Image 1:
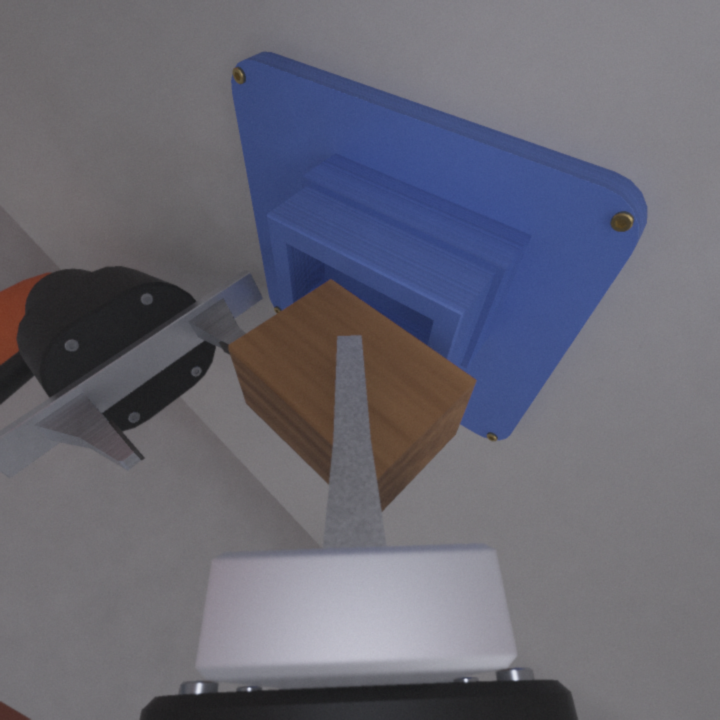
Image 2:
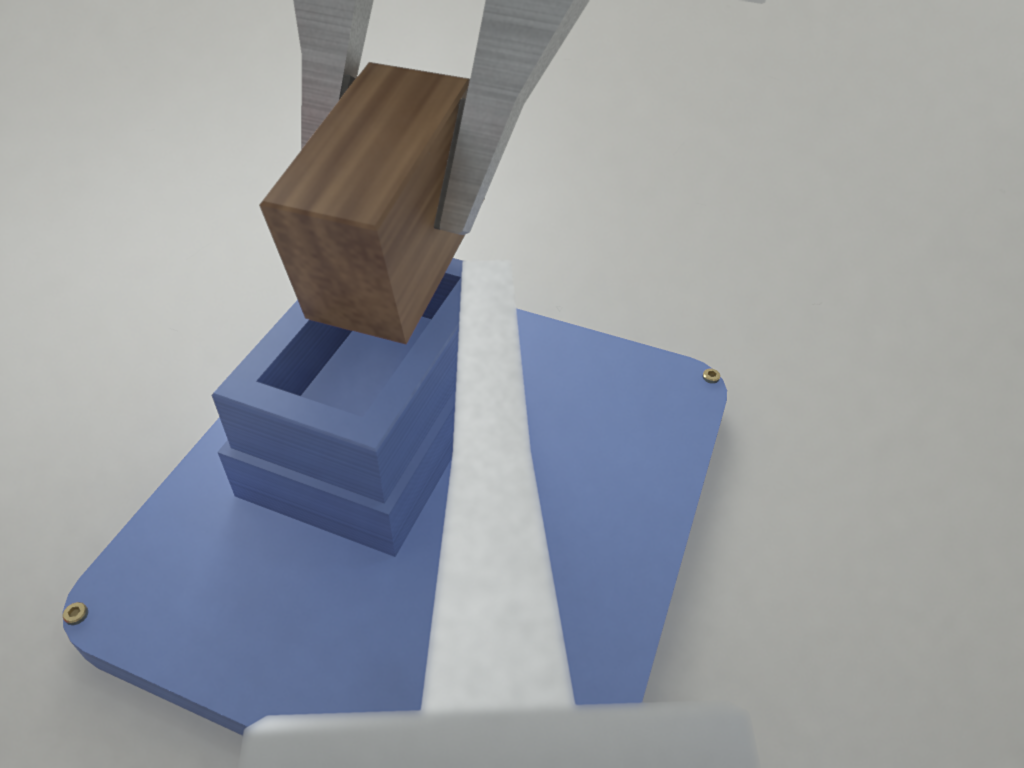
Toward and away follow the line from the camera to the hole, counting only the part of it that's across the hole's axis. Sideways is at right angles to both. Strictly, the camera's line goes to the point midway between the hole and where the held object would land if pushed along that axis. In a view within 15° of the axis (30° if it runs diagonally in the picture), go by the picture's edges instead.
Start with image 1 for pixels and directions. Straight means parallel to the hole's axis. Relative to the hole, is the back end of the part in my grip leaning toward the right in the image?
No
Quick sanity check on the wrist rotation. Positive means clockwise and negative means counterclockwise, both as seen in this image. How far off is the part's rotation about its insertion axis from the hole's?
-2.0°
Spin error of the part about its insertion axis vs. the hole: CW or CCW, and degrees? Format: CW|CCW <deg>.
CCW 2.0
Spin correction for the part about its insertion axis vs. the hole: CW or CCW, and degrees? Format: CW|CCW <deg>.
CW 2.0
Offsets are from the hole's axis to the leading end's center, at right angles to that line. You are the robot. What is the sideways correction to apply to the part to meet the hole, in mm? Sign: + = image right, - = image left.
-16.0 mm
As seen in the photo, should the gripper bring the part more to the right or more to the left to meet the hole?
It should bring it more to the left.
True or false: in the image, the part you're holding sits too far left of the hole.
False
